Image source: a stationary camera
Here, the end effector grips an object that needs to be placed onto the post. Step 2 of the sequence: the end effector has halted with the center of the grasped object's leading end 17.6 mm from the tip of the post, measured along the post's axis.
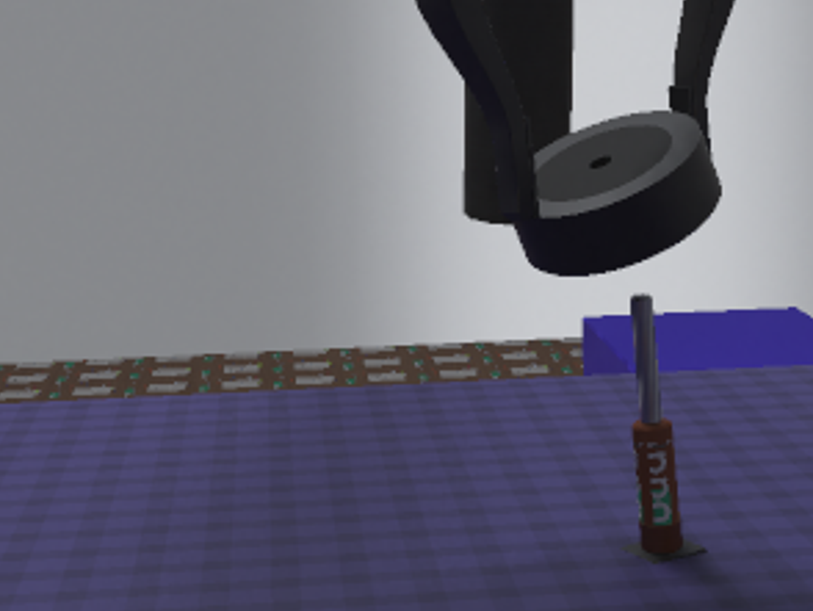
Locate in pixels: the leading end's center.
[623, 221]
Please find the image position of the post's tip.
[640, 295]
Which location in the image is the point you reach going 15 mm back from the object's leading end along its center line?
[601, 164]
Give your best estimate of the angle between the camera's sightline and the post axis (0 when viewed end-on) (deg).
78 degrees
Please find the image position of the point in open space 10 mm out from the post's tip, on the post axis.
[637, 252]
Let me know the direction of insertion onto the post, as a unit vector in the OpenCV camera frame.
[0.09, 0.99, 0.07]
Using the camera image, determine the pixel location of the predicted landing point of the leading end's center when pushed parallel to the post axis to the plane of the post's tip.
[630, 298]
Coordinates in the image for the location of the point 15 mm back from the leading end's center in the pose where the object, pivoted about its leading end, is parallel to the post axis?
[618, 156]
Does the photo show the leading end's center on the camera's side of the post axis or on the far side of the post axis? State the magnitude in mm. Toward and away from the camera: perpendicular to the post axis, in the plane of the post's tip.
Hard to tell from this view: somewhere between 4.0 mm to the camera's side and 9.0 mm to the far side. I'd look again from closer, or from another side.
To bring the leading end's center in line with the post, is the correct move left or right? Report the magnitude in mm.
Right, 2.4 mm
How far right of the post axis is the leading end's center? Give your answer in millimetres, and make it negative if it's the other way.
-2.4
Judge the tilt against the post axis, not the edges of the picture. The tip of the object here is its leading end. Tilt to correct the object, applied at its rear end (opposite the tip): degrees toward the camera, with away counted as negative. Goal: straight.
-15°
